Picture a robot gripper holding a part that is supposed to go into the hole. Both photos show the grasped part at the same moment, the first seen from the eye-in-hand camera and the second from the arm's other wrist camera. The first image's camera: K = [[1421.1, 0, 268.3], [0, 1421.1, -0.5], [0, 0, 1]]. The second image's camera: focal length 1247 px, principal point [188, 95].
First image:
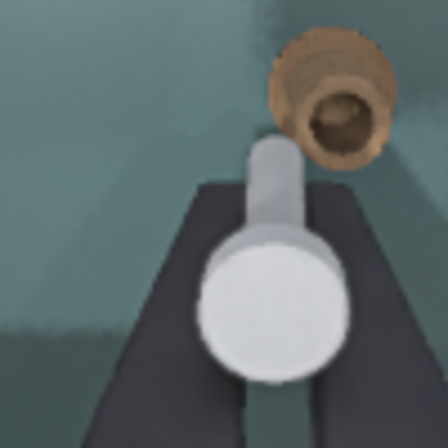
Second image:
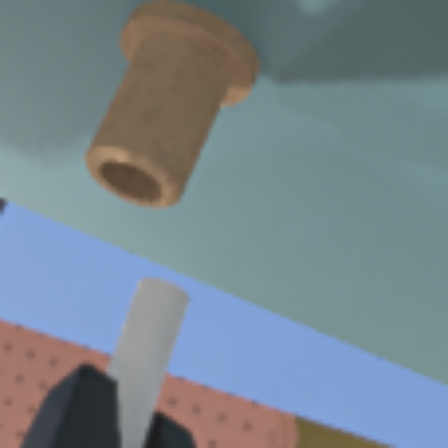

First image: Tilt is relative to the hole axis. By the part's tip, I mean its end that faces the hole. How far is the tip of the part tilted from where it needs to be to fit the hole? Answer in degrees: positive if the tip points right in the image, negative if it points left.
+2°
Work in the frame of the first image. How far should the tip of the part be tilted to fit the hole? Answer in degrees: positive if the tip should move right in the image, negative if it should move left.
-2°
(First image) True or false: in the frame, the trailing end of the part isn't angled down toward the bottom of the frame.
False
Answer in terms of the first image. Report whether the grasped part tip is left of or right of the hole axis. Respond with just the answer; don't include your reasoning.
Left
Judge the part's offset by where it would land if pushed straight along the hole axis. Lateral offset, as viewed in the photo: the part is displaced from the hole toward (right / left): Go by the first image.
Left
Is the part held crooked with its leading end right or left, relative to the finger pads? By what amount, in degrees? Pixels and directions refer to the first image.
Right, 2°
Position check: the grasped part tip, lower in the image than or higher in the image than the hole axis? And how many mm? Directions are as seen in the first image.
Lower, 1.5 mm
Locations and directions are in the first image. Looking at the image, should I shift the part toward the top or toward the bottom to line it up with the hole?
Shift it toward the top of the image.
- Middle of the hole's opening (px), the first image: [342, 123]
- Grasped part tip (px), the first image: [275, 161]
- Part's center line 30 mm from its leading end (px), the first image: [273, 308]
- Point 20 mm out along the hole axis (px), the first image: [362, 184]
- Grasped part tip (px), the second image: [164, 291]
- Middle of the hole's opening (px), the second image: [131, 181]
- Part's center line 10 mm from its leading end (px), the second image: [127, 399]
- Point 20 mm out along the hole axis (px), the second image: [35, 389]
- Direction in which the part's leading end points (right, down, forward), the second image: [0.29, -0.80, 0.53]
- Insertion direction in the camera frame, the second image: [0.36, -0.79, 0.49]
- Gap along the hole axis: 7.3 mm
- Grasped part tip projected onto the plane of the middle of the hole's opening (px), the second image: [194, 219]
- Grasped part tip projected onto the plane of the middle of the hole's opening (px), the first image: [273, 140]
